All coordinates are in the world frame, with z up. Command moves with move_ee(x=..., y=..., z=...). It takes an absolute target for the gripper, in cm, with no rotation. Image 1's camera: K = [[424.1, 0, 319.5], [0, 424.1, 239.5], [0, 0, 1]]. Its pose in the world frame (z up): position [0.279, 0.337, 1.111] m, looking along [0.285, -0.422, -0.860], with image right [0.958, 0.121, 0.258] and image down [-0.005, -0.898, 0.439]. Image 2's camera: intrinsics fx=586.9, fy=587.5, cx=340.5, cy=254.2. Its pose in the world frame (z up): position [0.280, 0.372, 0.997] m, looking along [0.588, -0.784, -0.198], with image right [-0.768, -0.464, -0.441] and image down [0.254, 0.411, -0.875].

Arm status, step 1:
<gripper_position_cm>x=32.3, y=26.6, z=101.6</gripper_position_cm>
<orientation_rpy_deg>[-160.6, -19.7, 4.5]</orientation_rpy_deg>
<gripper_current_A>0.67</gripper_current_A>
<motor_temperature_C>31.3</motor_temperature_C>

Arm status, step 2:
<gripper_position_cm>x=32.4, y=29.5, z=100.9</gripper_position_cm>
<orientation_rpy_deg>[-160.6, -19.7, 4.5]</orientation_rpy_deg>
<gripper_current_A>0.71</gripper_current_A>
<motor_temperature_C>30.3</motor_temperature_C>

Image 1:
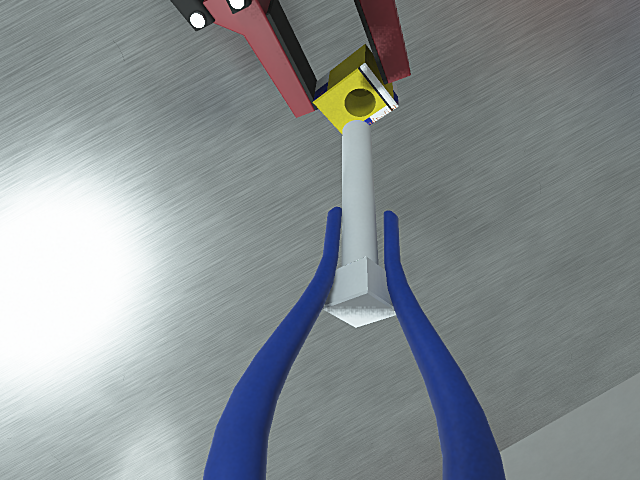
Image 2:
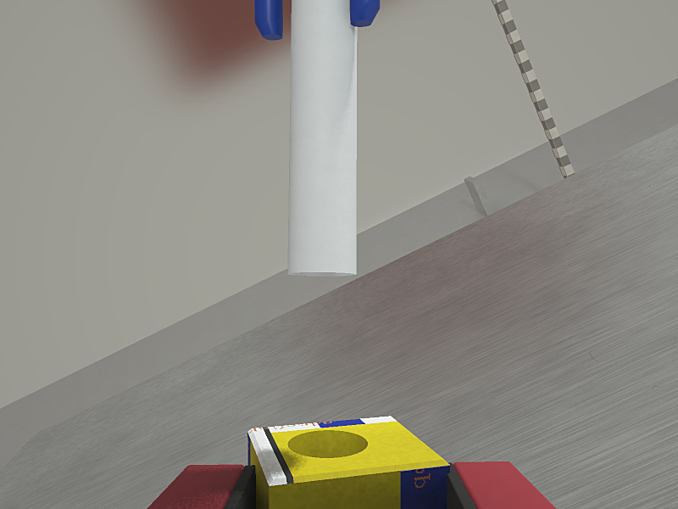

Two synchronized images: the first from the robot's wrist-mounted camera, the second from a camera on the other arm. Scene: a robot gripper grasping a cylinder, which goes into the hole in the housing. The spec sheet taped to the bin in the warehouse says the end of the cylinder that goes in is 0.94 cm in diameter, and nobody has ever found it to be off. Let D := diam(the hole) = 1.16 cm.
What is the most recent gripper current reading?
0.71 A
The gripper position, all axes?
x=32.4, y=29.5, z=100.9
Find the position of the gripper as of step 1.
x=32.3, y=26.6, z=101.6
